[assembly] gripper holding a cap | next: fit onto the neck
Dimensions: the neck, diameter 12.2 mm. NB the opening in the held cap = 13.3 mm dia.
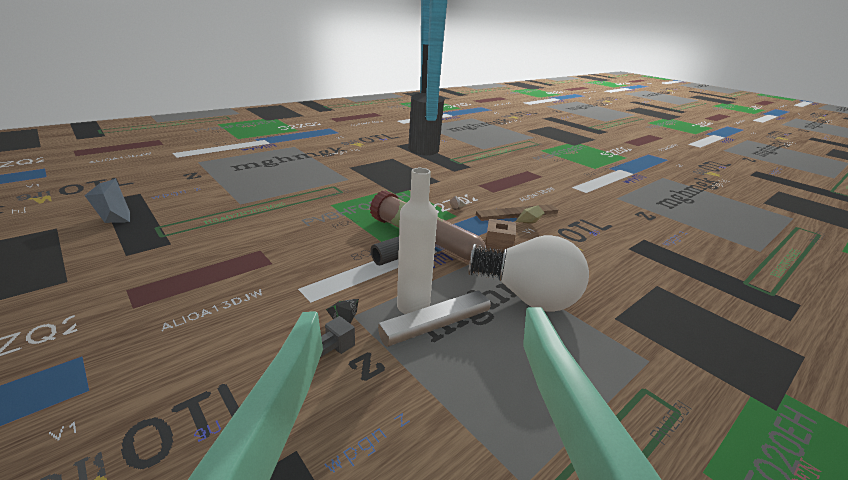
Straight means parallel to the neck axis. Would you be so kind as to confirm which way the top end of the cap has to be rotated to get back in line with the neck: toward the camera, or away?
Away
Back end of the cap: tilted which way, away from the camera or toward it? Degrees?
Toward the camera, 5.5°
